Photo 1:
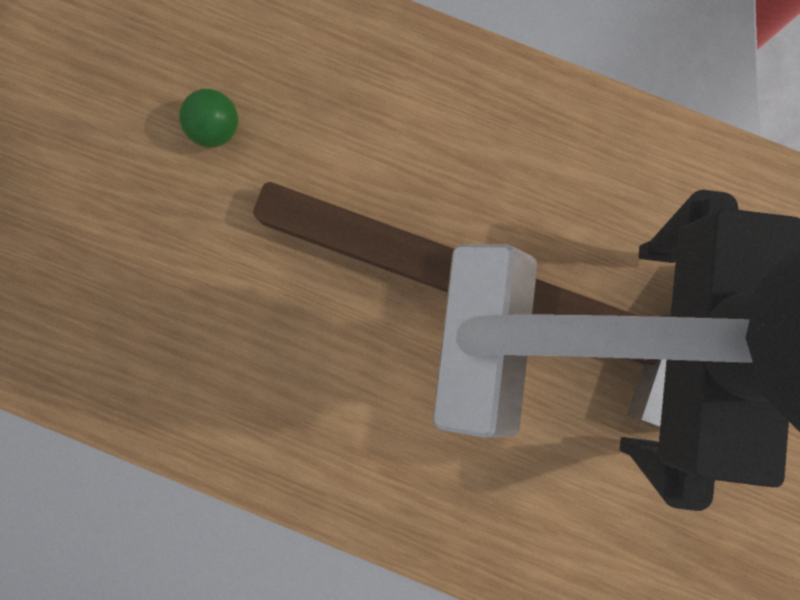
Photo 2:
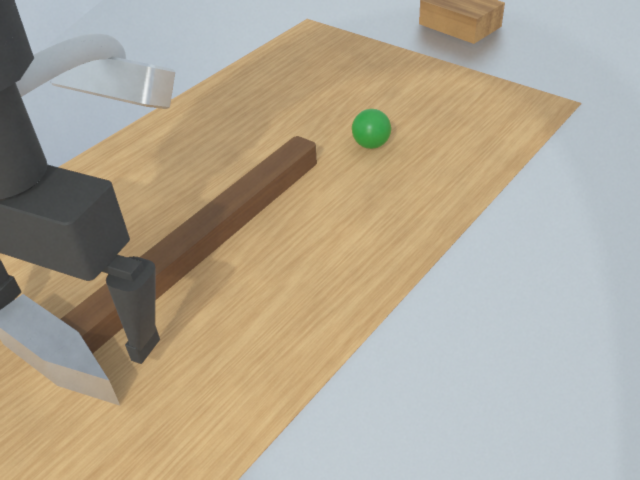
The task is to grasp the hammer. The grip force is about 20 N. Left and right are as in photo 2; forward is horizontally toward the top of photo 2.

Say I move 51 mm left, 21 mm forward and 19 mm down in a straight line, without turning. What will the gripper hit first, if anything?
The hammer
